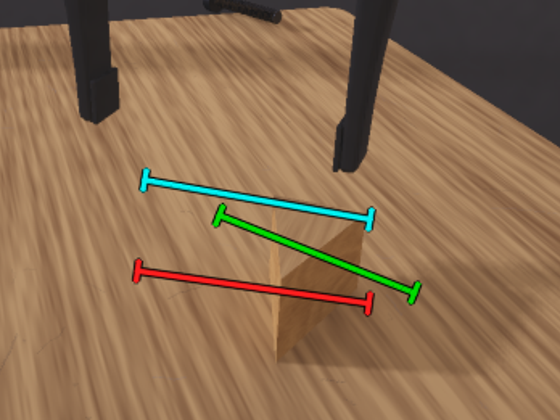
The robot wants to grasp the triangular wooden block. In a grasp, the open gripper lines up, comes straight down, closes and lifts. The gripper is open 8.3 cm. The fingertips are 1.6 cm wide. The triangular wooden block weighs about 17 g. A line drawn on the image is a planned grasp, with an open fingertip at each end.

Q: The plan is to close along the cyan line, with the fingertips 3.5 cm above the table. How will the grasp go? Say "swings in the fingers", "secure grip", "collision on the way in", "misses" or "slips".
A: misses
